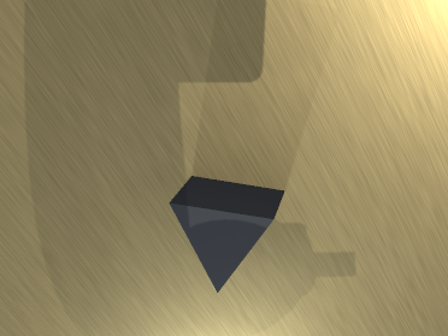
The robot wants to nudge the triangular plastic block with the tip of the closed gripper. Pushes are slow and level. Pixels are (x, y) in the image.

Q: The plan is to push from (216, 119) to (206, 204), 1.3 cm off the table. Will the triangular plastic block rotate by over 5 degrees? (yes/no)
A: yes
